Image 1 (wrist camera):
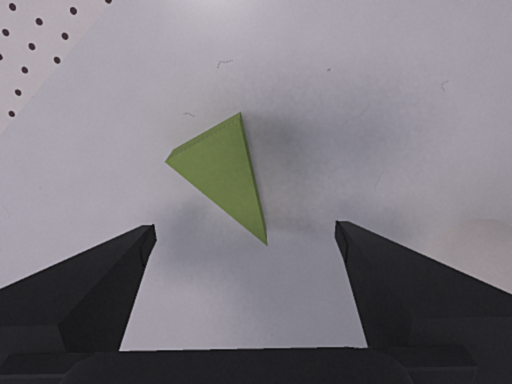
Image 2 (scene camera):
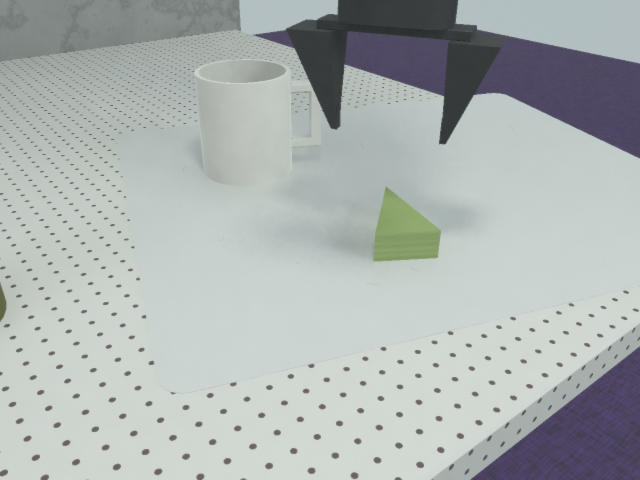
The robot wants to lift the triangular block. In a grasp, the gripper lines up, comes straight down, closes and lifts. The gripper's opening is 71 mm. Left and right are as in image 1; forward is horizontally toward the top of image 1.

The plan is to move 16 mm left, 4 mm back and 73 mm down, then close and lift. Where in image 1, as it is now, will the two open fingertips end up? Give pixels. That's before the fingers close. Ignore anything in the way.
(160, 175) and (281, 172)

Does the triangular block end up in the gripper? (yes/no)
yes

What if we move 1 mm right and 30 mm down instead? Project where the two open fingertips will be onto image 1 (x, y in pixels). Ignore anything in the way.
(173, 199) and (323, 196)

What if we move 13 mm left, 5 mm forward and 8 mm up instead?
(113, 232) and (304, 228)

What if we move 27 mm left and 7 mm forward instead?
(82, 215) and (265, 211)

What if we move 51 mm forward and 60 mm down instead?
(174, 81) and (318, 77)

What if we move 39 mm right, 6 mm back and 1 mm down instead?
(253, 244) and (428, 241)

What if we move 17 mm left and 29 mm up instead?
(81, 277) and (301, 273)

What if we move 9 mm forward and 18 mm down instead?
(163, 192) and (328, 189)

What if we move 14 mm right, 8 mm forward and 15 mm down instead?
(195, 197) and (362, 194)
